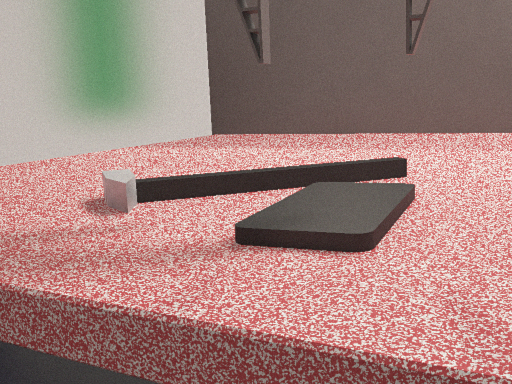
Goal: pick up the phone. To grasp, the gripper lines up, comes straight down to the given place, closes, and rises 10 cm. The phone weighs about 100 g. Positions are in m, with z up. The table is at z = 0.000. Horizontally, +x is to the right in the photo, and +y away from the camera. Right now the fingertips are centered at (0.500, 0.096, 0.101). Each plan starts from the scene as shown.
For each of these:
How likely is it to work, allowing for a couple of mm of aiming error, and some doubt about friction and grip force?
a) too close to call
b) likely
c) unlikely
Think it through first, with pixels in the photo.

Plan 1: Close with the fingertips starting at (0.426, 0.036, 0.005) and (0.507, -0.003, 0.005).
Open fingertips: (218, 235) and (378, 246)
Their height above the table: 0.005 m
Way in: clear.
The fingers overlap it by 0.005 m from their tips.
They meet a corner or a slope.
That's too steep for friction to hold.
Answer: c

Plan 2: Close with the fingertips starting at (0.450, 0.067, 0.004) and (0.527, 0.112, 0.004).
Open fingertips: (260, 222) and (373, 203)
Their height above the table: 0.004 m
Way in: a finger hits the phone at (366, 195).
Answer: c
